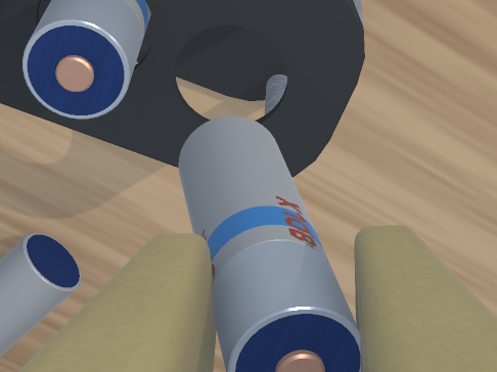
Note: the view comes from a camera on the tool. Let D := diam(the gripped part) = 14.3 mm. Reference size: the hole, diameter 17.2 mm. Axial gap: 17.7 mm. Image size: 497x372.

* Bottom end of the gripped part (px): (229, 162)
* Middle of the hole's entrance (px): (230, 78)
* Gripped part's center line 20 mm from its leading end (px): (251, 229)
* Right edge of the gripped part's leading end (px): (279, 164)
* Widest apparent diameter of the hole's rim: 114 px
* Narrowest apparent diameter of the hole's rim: 104 px
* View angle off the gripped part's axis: 26°
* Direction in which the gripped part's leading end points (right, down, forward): [-0.20, -0.49, 0.85]
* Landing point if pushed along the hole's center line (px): (235, 108)
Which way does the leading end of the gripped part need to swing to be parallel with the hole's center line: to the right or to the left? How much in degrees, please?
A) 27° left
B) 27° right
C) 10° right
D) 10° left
C
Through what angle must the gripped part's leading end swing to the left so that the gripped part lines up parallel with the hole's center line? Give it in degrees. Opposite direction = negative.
-10
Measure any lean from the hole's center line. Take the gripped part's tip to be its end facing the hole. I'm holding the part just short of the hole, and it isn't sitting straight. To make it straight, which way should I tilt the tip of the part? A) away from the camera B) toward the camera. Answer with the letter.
B
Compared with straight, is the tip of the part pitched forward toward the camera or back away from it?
The tip is pitched back away from the camera.
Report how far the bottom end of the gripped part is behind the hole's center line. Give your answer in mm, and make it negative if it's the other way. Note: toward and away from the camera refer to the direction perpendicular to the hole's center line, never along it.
4.8
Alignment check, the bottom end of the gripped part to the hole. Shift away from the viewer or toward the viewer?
Toward
